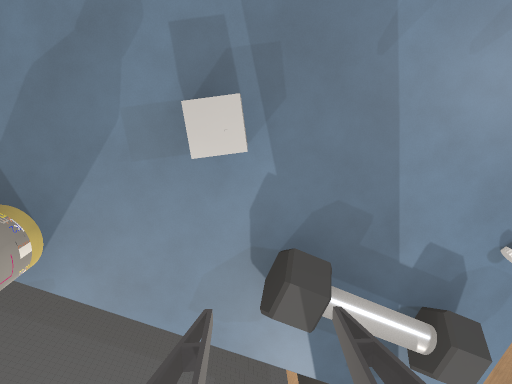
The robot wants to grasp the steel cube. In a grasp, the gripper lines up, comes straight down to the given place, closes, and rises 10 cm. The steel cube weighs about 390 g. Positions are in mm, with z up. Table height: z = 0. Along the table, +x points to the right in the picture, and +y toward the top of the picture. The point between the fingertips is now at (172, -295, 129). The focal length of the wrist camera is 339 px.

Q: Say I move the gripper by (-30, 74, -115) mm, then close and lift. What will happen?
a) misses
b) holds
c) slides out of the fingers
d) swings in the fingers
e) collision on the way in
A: b
